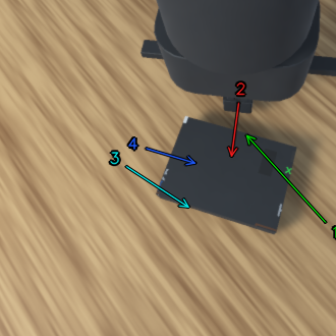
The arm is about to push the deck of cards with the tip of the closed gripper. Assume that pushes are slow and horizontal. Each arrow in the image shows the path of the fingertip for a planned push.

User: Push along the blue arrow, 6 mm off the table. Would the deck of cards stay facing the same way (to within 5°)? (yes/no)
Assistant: yes
